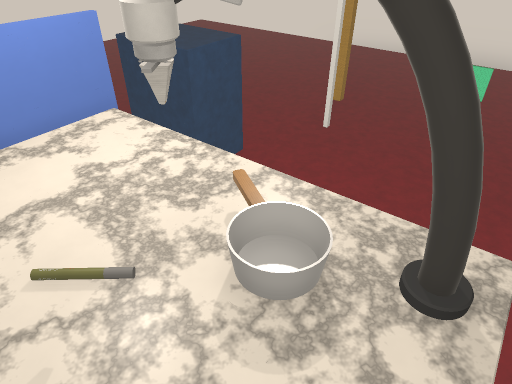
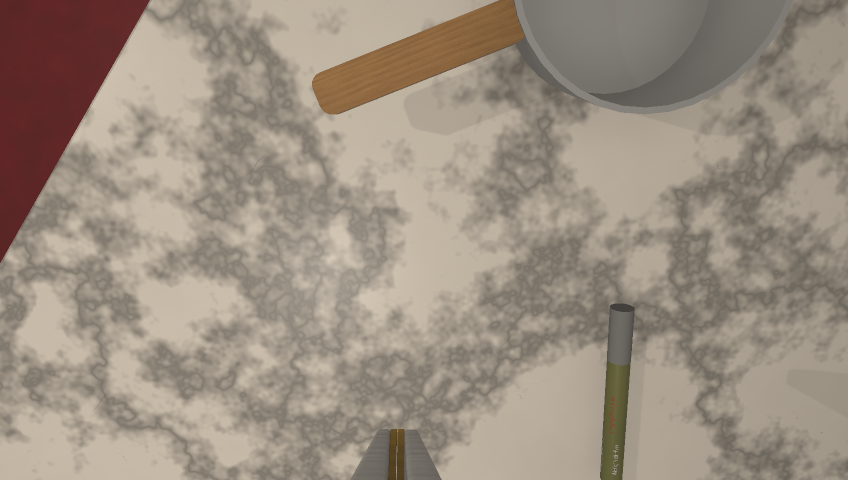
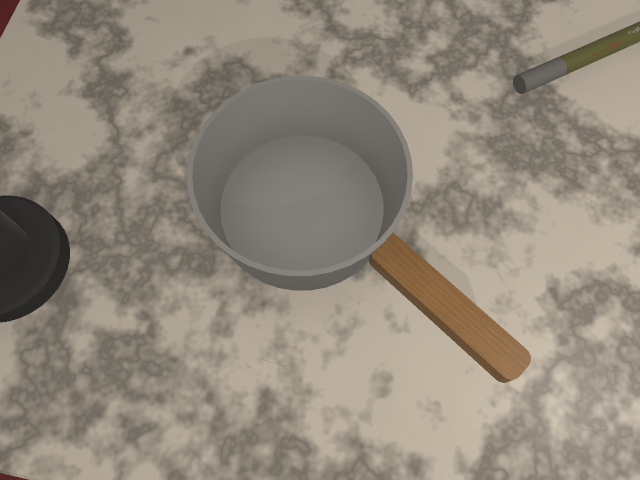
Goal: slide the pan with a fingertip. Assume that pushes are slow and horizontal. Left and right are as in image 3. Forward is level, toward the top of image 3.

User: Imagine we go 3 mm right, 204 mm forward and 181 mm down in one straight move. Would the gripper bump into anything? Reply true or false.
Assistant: false
